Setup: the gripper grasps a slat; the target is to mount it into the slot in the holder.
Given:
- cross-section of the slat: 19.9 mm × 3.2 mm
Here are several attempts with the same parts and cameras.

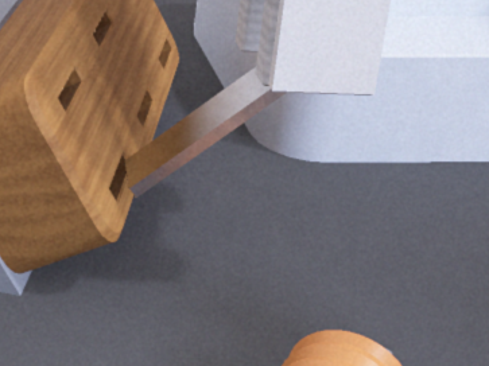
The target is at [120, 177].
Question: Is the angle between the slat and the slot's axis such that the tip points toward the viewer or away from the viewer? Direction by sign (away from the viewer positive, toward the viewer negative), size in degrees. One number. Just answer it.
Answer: -10
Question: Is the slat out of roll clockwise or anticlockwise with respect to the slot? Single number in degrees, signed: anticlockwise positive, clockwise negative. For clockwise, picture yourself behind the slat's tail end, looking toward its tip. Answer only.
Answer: 2
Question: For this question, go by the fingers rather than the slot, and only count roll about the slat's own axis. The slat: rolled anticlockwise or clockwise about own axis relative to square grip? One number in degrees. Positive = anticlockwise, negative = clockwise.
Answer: 0
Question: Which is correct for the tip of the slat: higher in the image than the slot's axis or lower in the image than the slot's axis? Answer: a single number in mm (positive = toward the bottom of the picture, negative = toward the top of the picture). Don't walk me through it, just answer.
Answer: 1.3
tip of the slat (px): [129, 179]
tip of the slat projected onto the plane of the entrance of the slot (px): [120, 182]

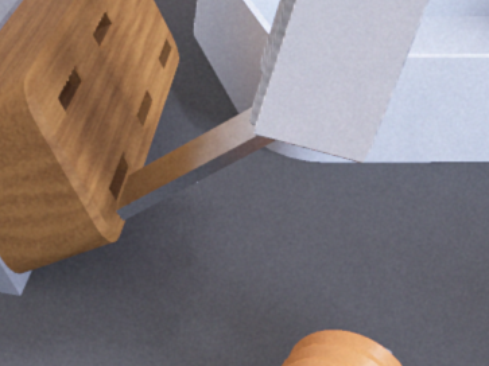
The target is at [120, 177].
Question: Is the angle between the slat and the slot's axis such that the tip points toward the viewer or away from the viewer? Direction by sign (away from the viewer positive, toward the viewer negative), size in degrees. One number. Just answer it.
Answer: 2
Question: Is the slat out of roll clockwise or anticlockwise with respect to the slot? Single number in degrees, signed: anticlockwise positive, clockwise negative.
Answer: -1
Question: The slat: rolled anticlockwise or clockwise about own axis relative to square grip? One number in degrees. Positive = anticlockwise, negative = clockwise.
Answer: 0
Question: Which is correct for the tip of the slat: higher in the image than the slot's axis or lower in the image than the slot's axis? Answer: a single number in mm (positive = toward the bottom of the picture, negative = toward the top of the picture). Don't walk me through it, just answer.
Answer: 5.5
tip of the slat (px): [125, 197]
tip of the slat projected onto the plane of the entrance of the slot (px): [111, 202]

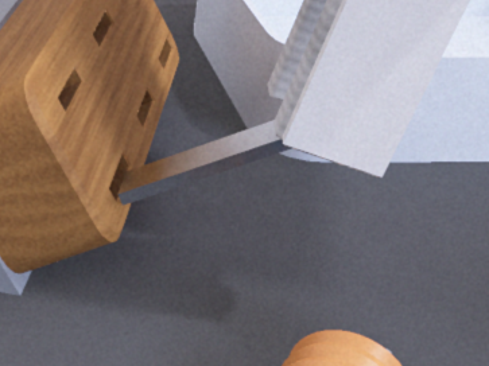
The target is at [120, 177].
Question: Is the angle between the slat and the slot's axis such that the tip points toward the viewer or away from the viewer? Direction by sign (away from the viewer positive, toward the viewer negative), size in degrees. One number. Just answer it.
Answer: -9
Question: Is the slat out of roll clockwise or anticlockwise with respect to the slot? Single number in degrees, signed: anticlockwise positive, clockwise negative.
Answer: -9
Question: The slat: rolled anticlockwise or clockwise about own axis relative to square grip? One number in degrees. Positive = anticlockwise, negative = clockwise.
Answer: -5
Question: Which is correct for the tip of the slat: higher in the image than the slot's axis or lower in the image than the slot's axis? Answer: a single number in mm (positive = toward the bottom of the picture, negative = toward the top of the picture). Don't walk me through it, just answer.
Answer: 3.1
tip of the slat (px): [123, 188]
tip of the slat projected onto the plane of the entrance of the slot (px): [118, 190]

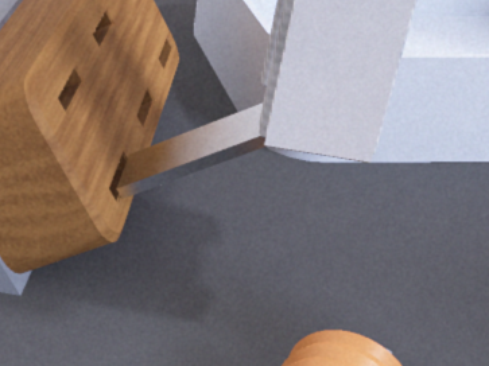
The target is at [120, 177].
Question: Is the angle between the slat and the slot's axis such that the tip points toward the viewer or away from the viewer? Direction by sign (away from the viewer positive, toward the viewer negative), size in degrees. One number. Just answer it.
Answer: 0
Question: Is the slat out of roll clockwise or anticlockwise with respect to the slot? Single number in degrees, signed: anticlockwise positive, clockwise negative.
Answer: 0
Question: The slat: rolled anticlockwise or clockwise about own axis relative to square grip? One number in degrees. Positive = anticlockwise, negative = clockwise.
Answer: 0
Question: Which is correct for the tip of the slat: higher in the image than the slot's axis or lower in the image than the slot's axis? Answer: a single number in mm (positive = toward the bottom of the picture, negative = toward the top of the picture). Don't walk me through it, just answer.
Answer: 0.2
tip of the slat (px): [125, 176]
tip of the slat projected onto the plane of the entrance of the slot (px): [121, 177]

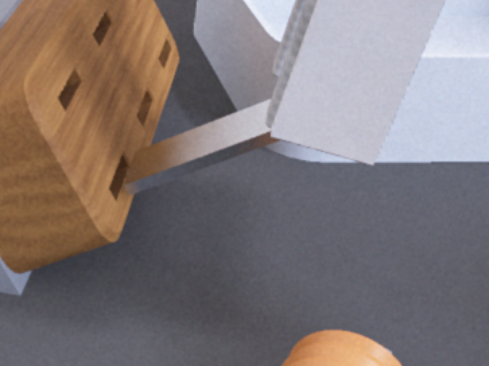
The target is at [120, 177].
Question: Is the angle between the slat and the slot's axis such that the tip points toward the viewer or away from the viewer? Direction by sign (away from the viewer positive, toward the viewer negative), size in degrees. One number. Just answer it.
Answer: 0
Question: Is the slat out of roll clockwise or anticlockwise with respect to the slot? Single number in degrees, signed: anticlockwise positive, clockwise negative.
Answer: 0
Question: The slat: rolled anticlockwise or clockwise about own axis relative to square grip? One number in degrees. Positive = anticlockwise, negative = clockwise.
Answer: 0
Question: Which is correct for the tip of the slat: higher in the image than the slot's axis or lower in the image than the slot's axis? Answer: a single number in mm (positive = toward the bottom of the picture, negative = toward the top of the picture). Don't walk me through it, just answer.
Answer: 0.0
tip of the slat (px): [131, 173]
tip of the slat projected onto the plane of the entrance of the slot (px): [120, 177]
